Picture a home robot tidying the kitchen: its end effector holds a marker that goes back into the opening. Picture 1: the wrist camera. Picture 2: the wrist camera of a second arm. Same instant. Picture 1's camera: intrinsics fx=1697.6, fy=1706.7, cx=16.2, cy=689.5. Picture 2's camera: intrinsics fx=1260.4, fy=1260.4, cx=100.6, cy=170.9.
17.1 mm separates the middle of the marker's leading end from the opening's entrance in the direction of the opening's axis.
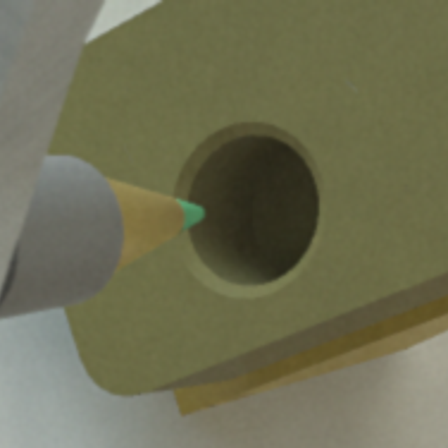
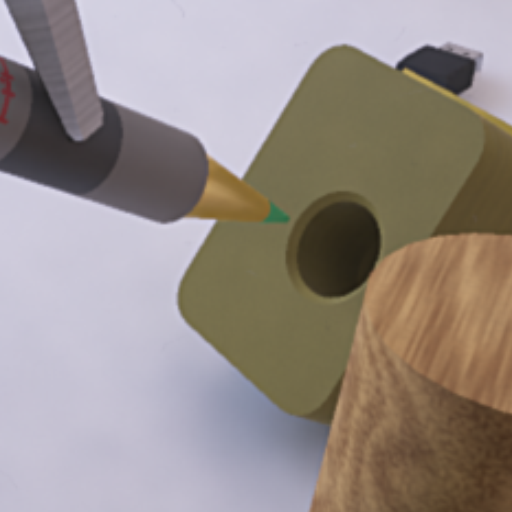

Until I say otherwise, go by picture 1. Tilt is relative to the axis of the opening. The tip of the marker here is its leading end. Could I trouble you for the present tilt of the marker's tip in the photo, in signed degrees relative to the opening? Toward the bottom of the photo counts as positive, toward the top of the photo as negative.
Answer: -4°

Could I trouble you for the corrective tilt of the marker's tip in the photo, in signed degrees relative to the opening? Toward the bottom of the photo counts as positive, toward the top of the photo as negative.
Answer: +4°

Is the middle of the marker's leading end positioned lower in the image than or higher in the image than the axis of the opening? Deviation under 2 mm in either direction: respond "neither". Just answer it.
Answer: neither

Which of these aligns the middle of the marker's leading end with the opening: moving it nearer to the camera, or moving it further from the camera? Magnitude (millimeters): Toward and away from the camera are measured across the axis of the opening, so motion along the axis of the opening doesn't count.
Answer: 1.6 mm further

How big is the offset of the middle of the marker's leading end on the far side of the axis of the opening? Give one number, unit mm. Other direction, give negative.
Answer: -1.6

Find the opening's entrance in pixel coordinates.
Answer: (246, 211)

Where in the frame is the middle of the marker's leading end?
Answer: (198, 213)

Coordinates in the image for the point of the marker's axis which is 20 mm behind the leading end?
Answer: (116, 224)

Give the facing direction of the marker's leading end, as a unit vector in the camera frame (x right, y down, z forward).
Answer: [0.55, -0.28, 0.79]

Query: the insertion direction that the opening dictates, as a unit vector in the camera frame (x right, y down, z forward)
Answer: [0.54, -0.22, 0.81]

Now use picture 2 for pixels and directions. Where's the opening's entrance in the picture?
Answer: (333, 247)

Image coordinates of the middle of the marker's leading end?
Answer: (286, 219)

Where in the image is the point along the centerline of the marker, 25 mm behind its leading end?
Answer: (198, 187)

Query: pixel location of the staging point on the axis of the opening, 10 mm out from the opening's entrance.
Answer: (302, 233)

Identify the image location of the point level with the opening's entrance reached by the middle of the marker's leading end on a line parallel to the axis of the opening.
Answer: (340, 243)

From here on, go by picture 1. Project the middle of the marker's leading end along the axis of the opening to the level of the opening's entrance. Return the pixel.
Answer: (257, 214)

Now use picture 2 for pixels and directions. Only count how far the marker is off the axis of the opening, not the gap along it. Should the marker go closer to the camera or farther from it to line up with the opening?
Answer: Farther

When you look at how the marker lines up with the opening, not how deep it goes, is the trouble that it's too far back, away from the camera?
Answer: No
